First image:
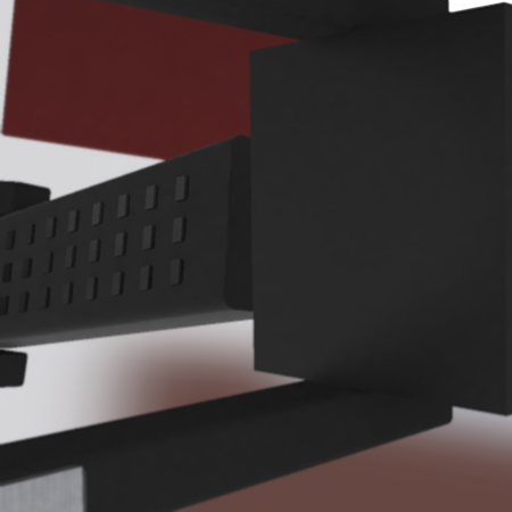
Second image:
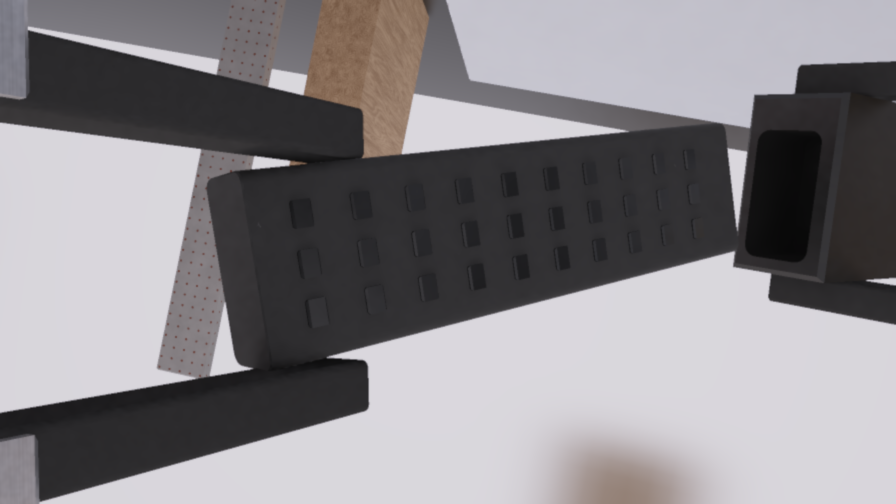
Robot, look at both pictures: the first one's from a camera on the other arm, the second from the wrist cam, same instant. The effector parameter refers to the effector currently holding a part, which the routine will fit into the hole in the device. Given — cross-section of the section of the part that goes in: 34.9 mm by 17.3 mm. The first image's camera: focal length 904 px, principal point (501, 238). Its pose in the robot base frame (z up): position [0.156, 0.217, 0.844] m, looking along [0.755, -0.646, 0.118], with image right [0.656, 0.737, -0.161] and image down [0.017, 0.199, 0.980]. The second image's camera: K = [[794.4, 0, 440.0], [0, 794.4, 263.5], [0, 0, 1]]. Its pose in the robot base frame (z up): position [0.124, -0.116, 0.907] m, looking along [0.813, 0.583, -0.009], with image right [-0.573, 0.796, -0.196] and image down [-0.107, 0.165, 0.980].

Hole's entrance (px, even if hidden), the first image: (318, 227)
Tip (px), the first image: (266, 225)
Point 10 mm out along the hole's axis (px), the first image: (283, 227)
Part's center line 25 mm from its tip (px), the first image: (197, 241)
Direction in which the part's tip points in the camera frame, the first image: [0.76, -0.13, -0.63]
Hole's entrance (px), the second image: (781, 195)
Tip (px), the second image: (704, 189)
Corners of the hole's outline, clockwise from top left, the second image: (759, 129), (823, 130), (805, 264), (743, 254)
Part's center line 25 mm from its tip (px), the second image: (645, 200)
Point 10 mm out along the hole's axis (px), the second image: (762, 194)
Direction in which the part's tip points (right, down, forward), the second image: [0.80, -0.16, 0.57]
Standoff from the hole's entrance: 25.6 mm
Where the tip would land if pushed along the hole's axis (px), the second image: (757, 192)
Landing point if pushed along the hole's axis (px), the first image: (351, 226)
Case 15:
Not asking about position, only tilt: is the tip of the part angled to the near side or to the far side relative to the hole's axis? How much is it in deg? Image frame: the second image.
0°
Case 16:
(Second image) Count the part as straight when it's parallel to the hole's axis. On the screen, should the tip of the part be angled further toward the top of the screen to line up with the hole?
No
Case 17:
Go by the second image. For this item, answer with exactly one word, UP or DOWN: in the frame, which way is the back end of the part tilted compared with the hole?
DOWN
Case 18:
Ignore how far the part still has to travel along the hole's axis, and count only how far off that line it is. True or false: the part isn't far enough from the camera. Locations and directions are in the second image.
False
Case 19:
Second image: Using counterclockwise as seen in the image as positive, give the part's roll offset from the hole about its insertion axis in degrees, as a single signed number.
10
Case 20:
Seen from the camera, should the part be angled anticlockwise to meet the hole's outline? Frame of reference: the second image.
No
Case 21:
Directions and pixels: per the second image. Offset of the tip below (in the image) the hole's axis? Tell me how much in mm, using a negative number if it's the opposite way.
-0.3
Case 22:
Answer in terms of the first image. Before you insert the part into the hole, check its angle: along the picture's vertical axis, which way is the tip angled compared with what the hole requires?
Up
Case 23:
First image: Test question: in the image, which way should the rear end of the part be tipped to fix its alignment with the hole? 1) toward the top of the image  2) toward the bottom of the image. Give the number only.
1
